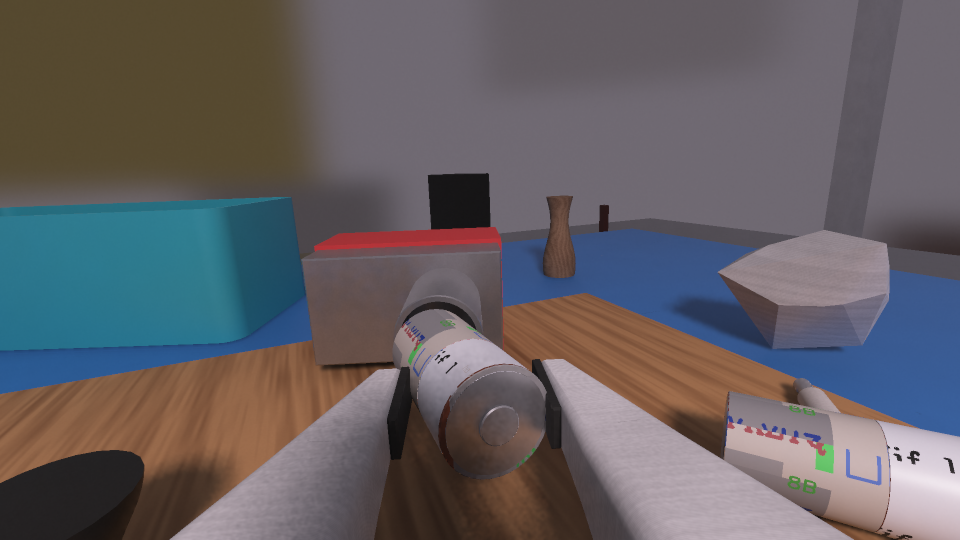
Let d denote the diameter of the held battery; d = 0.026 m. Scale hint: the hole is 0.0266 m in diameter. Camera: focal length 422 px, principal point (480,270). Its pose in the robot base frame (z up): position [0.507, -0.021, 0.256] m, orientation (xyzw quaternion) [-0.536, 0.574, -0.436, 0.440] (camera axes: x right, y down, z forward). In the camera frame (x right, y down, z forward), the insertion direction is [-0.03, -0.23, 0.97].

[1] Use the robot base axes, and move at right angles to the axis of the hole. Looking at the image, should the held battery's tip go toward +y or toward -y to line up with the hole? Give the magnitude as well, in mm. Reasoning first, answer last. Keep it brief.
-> Move to the right ≈ 1.4 mm, along [-0.01, -0.97, -0.22]
Move further from the camera ≈ 0.1 mm, along [0.00, 0.22, -0.97]
y: 1.4 × -0.97 + 0.1 × 0.22 = -1.3 mm
Answer: -y, 1.3 mm
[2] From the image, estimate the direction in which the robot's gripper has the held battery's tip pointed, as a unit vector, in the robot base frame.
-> [0.94, 0.35, -0.05]
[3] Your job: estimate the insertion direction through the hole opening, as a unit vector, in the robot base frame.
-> [1.00, -0.01, 0.00]
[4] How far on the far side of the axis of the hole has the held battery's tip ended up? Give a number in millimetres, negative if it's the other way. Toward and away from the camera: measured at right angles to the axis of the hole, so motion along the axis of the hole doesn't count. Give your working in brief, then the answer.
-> Tip at (432,348), hole at (438,338)
Gap along the axis ≈ 8.6 mm
Pushed straight in, it lands at (434,337)
Its miss has a component of 0.3 px nearer to the camera
Scale that way ≈ 2.74 px/mm
Offset = 0.3 / 2.74 = 0.1 mm
Answer: -0.1
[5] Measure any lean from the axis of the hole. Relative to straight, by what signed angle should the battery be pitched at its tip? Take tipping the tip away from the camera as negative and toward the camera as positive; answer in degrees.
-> +8°
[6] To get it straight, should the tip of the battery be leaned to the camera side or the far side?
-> Lean it 8° to the camera side.
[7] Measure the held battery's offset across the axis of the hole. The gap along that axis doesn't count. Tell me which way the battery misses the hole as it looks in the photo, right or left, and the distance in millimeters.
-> Left, 1.4 millimeters
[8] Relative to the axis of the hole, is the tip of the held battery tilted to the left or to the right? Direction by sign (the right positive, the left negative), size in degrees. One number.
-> -20
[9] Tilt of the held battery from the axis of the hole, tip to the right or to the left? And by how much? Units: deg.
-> Left, 20°
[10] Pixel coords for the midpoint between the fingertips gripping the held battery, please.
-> (471,379)
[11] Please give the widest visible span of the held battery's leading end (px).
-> 82 px
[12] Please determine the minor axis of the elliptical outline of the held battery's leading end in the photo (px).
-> 73 px
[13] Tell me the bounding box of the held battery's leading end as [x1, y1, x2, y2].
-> [392, 308, 470, 386]
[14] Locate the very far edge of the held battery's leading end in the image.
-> (427,386)
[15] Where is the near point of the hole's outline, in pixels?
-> (445,302)
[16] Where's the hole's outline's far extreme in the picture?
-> (432,373)
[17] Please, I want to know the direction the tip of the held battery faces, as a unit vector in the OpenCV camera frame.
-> [-0.38, -0.15, 0.91]
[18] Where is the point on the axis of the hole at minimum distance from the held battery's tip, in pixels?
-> (437,349)
